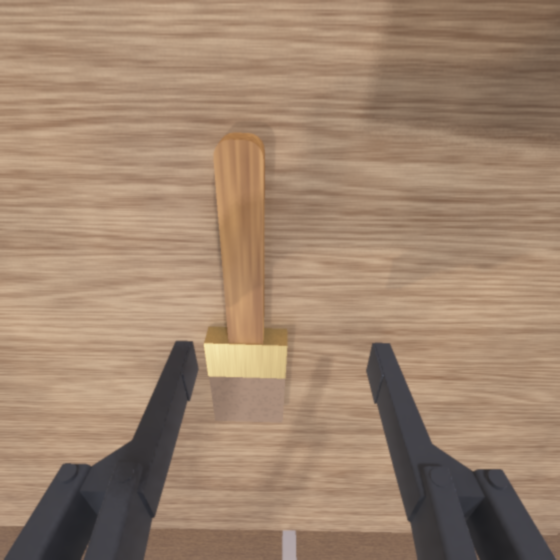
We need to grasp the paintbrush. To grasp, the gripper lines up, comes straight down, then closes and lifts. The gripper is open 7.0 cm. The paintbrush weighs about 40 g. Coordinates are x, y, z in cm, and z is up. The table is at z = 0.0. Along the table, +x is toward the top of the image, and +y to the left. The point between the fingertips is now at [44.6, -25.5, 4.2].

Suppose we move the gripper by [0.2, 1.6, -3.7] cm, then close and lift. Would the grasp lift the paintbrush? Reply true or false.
true

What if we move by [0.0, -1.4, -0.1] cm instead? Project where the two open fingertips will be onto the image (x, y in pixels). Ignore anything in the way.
[230, 353] and [402, 354]

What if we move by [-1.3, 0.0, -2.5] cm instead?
[211, 335] and [354, 336]

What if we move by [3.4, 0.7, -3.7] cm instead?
[187, 238] and [346, 239]

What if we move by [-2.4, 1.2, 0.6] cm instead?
[174, 404] and [335, 406]

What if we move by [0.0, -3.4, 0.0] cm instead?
[279, 356] and [452, 357]

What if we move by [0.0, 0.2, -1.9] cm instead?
[199, 324] and [354, 325]
